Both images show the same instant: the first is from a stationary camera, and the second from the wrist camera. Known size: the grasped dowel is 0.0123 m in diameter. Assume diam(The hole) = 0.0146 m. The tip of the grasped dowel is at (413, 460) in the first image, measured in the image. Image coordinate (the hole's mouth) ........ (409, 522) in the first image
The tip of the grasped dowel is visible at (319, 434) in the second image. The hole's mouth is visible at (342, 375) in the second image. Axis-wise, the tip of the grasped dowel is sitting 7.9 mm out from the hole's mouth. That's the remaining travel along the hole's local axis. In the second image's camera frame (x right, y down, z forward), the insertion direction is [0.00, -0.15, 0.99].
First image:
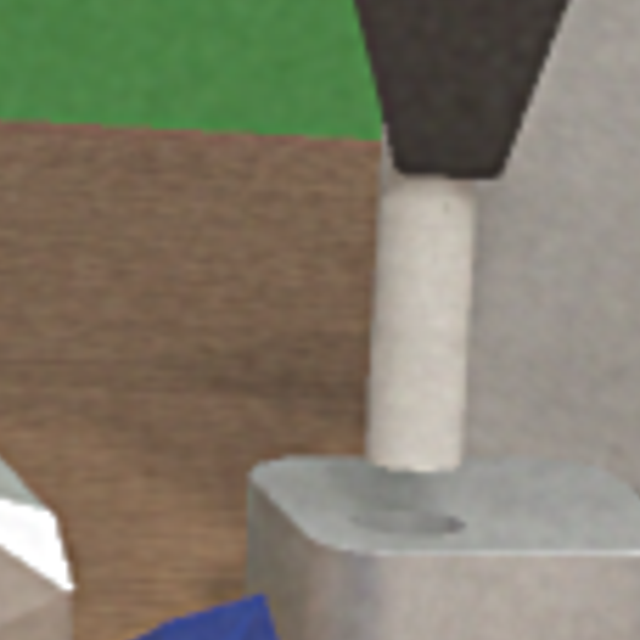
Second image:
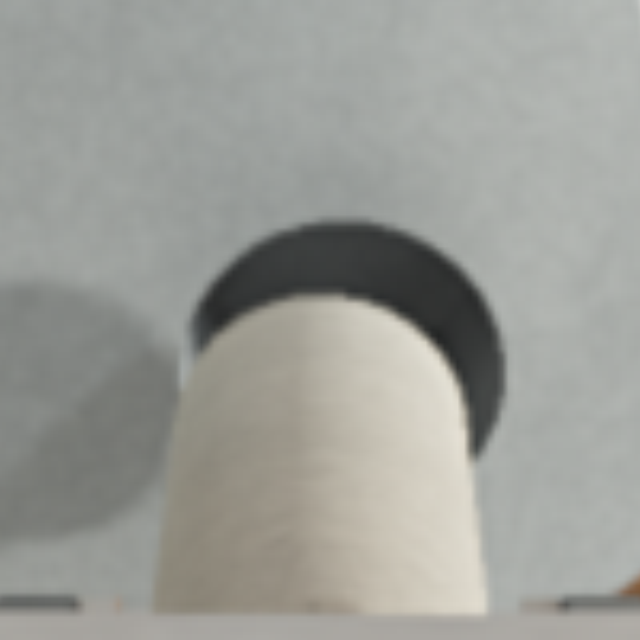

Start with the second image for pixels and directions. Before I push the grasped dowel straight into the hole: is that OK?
No. Shift the grasped dowel 1.0 mm right. Then slide it straight in.
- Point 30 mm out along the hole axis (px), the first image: (421, 290)
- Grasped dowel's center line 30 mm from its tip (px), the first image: (425, 226)
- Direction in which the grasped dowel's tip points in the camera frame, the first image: [-0.06, 0.96, 0.27]
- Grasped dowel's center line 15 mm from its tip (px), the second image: (319, 569)
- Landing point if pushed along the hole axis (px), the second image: (319, 372)
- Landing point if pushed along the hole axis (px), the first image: (409, 520)
